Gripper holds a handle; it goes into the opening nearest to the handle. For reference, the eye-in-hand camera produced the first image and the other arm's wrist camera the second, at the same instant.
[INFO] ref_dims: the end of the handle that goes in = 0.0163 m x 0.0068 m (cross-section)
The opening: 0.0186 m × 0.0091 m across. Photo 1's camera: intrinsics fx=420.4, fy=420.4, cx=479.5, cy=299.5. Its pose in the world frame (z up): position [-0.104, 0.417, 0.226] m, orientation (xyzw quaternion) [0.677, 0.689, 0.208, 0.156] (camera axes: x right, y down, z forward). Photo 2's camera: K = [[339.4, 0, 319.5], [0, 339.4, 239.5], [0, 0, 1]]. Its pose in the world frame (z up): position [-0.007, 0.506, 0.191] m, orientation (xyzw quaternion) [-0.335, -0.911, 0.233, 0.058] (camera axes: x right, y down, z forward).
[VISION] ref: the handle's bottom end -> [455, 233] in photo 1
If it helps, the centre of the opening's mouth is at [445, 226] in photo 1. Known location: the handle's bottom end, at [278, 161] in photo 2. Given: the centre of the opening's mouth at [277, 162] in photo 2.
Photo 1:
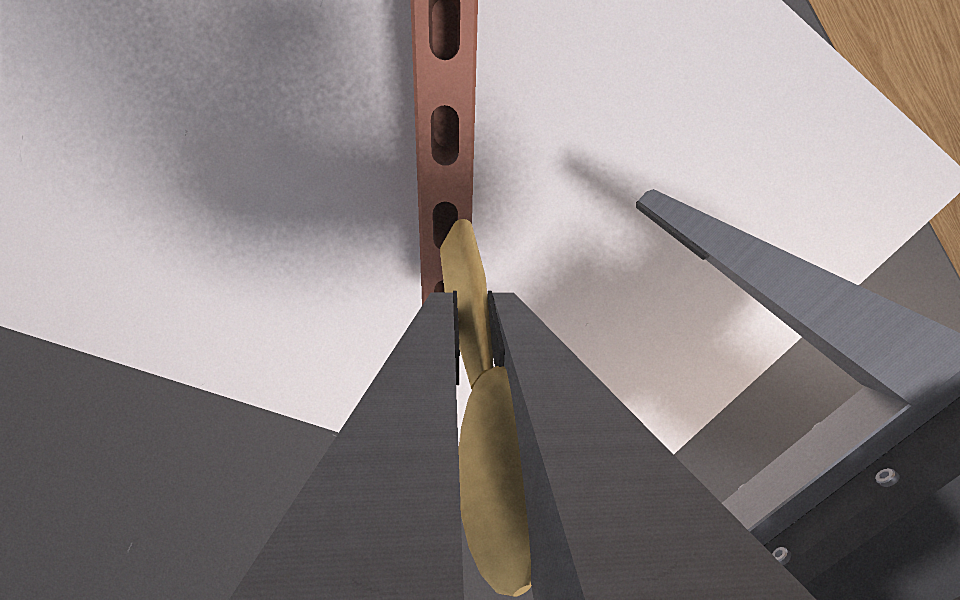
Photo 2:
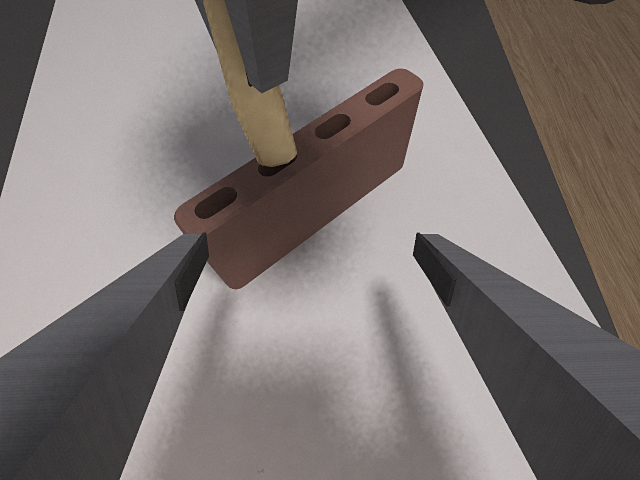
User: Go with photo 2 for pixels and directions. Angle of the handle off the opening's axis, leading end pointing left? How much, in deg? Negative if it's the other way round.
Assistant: -4

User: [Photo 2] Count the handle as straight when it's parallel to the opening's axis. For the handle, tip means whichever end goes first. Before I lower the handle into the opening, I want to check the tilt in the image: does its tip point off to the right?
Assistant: Yes

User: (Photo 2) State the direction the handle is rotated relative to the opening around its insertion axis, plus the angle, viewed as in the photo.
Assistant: clockwise, 28°

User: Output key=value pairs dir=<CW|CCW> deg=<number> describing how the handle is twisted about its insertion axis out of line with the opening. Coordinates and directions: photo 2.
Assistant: dir=CW deg=28

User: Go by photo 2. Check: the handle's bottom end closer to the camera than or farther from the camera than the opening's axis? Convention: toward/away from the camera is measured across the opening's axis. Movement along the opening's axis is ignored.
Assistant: Closer

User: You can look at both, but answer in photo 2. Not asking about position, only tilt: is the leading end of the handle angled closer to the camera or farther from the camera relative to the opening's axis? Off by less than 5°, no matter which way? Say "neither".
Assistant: Farther

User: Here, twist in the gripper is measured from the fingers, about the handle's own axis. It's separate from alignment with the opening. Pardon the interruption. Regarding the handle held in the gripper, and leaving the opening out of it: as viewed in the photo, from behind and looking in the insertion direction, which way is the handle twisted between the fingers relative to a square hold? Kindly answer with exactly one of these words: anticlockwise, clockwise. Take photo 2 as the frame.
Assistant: clockwise

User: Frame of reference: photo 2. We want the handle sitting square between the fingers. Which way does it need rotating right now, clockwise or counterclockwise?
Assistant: It needs rotating counterclockwise, by 28°.
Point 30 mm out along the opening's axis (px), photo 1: [445, 261]
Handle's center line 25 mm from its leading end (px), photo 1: [462, 271]
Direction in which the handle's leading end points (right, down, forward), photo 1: [-0.13, -0.59, 0.80]
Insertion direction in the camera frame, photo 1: [-0.07, -0.50, 0.86]
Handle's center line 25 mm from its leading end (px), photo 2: [264, 119]
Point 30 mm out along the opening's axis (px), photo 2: [263, 104]
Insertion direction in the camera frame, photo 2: [0.05, 0.46, 0.88]
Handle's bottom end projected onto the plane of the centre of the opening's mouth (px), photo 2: [280, 168]
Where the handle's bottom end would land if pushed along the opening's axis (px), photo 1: [454, 229]

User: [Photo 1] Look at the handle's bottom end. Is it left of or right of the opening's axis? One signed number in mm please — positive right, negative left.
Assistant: +3.4
